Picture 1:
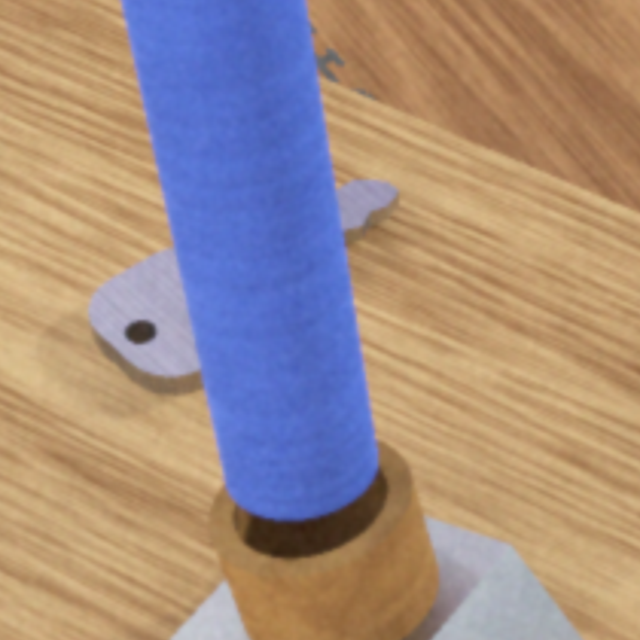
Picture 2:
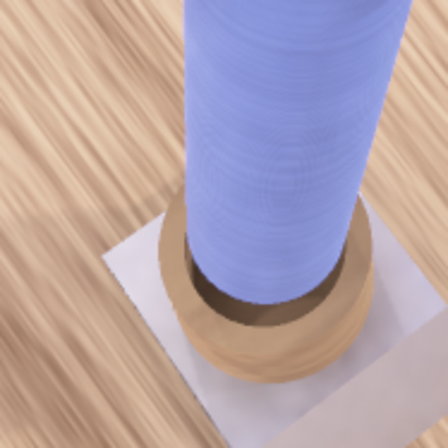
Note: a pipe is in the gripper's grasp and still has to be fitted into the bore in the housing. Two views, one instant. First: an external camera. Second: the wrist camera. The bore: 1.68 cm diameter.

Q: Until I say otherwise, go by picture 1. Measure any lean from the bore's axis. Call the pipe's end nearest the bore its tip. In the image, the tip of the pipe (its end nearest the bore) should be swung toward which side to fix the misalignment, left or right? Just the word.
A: right
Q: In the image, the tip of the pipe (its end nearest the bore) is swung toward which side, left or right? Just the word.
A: left
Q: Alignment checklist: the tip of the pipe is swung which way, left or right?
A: left
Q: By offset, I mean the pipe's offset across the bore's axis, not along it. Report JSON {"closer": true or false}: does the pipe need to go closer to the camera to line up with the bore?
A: {"closer": true}
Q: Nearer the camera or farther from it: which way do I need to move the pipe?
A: Nearer the camera.
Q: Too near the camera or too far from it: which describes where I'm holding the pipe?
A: Too far from it.
